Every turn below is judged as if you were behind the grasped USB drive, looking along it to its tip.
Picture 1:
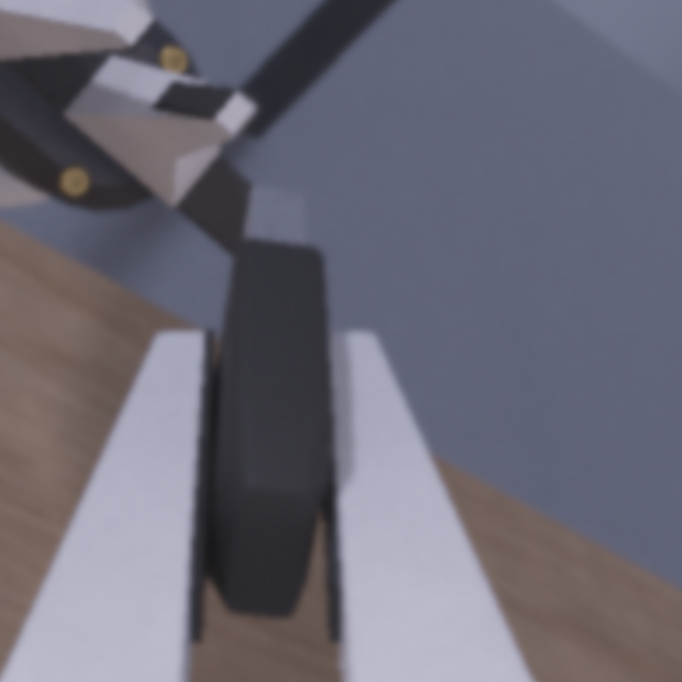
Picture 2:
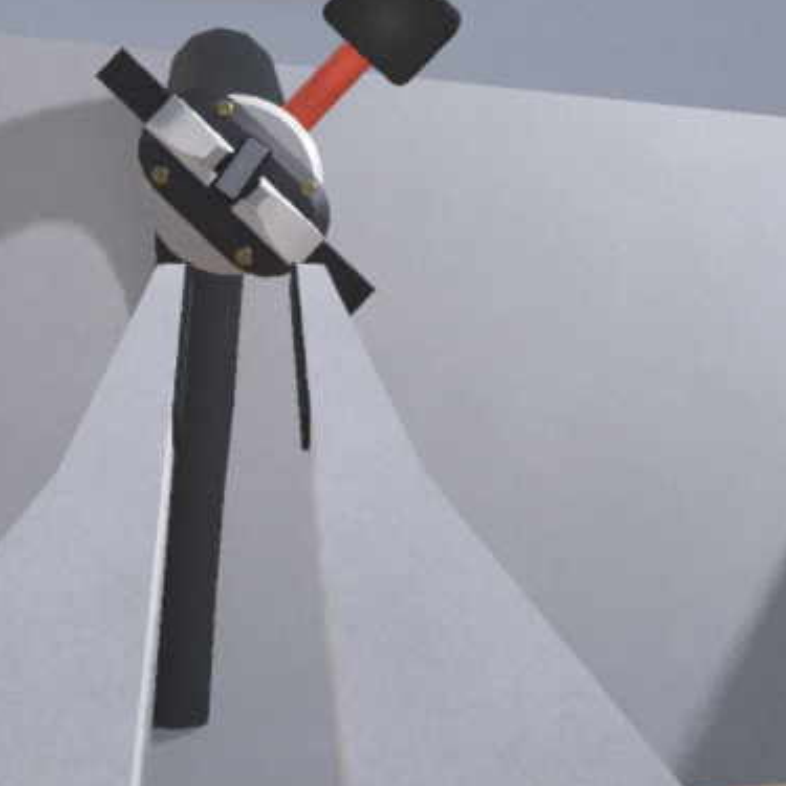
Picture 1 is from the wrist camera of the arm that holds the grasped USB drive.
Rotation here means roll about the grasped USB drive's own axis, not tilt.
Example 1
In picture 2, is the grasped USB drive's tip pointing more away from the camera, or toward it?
toward
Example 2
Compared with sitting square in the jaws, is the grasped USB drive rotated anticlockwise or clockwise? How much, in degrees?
clockwise, 8°
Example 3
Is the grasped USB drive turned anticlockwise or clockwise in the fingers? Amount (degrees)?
clockwise, 8°
